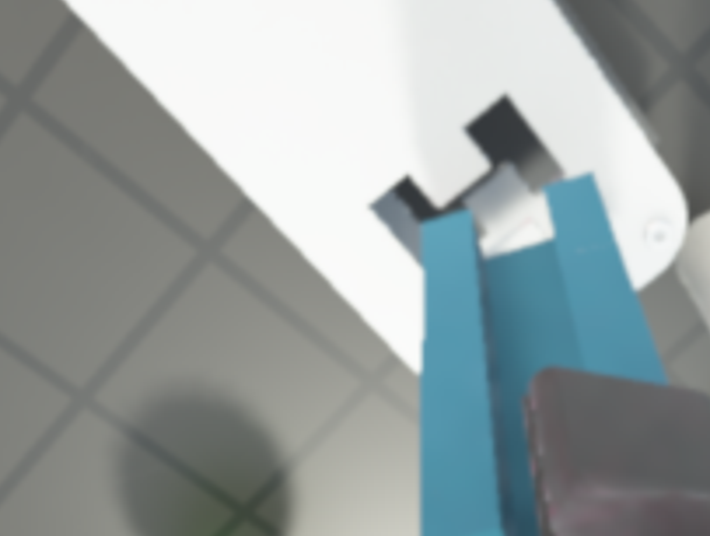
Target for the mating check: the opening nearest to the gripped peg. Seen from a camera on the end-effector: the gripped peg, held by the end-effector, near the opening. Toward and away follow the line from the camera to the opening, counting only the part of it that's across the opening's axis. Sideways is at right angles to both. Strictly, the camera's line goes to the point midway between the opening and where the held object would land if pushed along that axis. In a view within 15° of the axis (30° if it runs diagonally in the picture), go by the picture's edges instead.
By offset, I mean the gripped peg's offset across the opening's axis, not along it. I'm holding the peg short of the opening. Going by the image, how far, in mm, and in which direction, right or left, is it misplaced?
2.4 mm, right
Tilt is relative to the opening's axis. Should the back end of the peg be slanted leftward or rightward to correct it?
It should be slanted rightward.
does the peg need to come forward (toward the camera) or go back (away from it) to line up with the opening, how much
forward, 5.9 mm
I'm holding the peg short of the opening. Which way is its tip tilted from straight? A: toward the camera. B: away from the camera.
B
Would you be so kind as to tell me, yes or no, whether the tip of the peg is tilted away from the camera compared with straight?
Yes
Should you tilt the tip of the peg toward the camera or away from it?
toward
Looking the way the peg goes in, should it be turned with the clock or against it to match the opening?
Against it
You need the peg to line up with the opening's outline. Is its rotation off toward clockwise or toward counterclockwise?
It's off toward clockwise.
